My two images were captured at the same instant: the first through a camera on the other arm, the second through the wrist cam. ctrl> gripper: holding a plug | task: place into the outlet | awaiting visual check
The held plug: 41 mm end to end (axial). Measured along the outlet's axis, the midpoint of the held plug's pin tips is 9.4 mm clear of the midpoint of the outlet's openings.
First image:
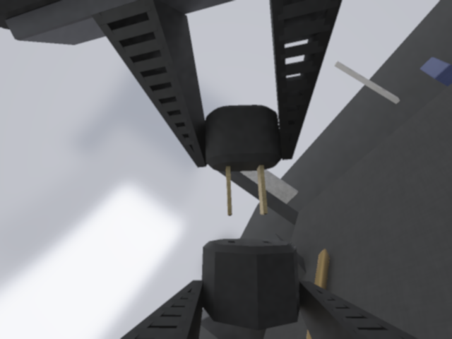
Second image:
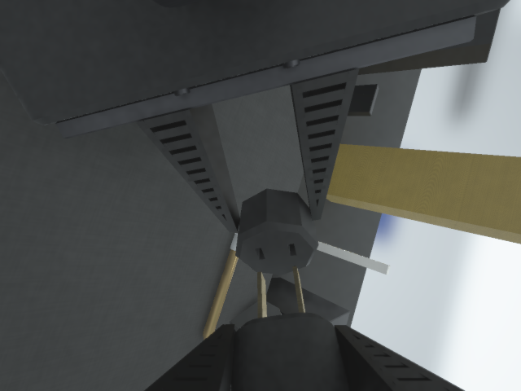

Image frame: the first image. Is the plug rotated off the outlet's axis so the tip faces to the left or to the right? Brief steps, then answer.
Tip at (246, 215)
30 mm back along its center line: (242, 139)
If it were straight, that would be at (245, 139)
The difference has a component of 3.5 px to the left
At about 2.48 px/mm, that's 3.5 / 2.48 = 1.4 mm
Its tail end leans asin(1.4 / 30) = 3° that way, so its tip points to the right
=> Right

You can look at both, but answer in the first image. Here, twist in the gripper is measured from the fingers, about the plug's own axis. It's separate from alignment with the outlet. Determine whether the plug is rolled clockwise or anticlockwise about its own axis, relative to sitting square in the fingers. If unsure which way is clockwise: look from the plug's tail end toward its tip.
Anticlockwise
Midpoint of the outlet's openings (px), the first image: (249, 241)
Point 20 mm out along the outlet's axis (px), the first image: (248, 186)
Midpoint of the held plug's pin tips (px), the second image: (278, 273)
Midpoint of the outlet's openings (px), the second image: (276, 251)
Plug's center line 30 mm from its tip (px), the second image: (287, 372)
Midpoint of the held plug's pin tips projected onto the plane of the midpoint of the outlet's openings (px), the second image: (277, 252)
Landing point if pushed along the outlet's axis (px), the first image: (247, 241)
